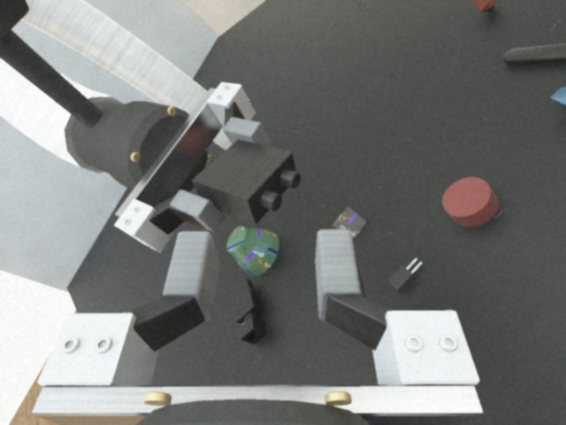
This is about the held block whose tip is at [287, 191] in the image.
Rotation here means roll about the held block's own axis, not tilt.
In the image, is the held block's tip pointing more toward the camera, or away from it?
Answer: toward

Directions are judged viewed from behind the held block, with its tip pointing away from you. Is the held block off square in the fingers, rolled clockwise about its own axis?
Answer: no
